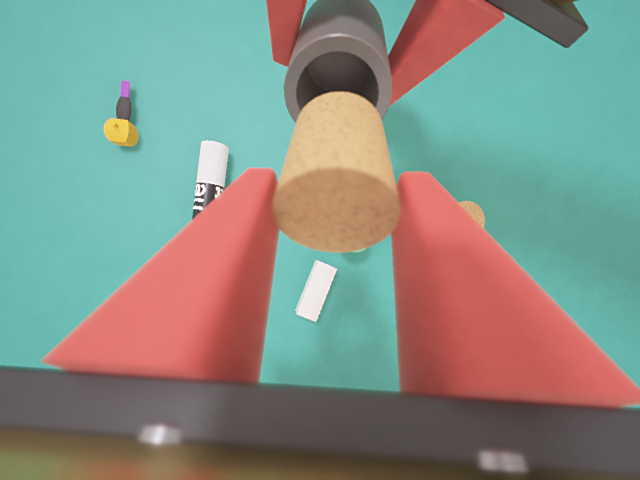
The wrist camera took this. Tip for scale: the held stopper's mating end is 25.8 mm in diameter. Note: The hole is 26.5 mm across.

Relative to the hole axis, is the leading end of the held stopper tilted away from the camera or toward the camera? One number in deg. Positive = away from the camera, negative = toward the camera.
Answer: 0

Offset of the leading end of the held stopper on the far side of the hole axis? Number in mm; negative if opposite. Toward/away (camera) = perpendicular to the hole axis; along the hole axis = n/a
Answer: -0.1
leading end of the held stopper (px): (338, 136)
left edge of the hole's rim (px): (296, 95)
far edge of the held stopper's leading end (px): (335, 170)
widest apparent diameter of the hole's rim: 84 px
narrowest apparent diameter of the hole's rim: 82 px
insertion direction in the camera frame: [0.08, -0.81, 0.58]
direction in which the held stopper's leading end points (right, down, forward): [0.06, -0.81, 0.58]
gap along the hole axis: 20.9 mm
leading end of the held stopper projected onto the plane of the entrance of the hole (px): (340, 97)
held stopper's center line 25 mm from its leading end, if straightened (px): (334, 201)
